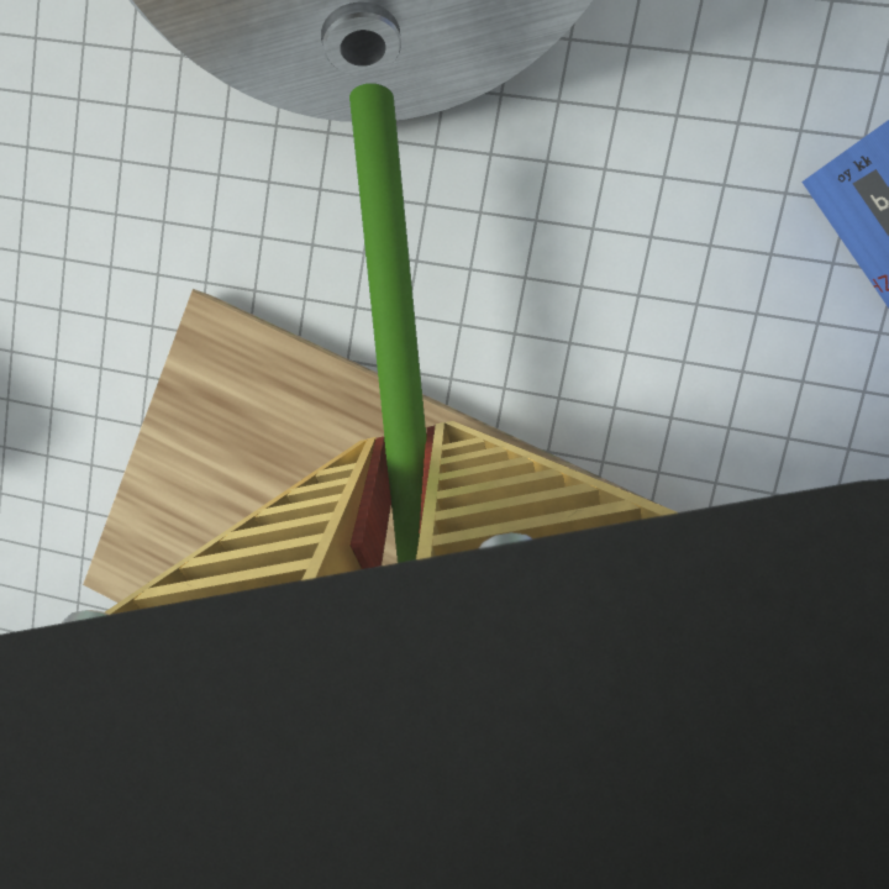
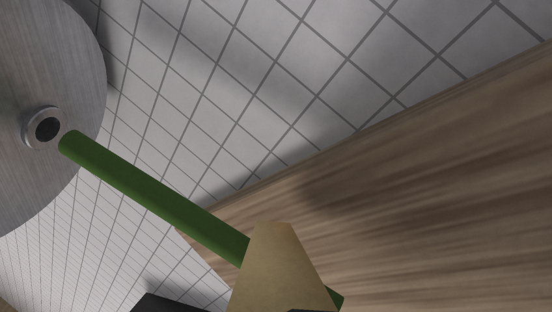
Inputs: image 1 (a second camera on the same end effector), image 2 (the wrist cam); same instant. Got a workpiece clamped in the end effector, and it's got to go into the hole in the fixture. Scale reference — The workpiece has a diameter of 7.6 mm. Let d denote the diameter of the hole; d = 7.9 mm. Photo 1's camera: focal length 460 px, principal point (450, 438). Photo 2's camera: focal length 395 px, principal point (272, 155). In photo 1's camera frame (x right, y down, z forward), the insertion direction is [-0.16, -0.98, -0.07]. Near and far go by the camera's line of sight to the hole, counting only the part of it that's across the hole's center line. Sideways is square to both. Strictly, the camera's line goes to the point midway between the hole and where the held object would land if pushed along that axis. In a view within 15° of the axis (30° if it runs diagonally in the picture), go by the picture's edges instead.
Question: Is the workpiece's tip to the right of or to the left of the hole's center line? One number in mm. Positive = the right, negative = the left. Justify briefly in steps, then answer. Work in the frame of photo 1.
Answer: Tip at (371, 98), hole at (363, 48)
Gap along the axis ≈ 8.2 mm
Pushed straight in, it lands at (363, 49)
Its miss has a component of 0.3 px to the right
Scale that way ≈ 5.84 px/mm
Offset = 0.3 / 5.84 = 0.1 mm
Final answer: +0.1

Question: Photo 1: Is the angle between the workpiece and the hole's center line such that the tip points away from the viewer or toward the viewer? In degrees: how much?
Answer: toward, 1°
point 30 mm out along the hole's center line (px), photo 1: (393, 226)
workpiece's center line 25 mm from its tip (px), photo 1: (386, 246)
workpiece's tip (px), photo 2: (69, 141)
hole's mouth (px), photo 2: (48, 129)
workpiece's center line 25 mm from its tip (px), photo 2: (140, 187)
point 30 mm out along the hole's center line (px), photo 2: (130, 177)
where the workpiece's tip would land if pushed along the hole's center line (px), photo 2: (48, 129)
